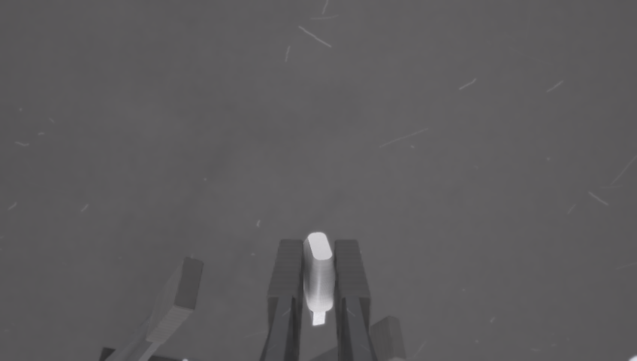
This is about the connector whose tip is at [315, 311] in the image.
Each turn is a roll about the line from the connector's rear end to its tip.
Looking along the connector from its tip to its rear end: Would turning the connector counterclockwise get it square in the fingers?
yes
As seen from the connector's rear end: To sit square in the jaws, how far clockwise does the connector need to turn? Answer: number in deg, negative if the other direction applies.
13
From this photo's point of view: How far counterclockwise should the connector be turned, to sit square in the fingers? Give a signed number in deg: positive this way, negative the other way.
-13
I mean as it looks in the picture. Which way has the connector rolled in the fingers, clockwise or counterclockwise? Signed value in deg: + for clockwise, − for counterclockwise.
-13
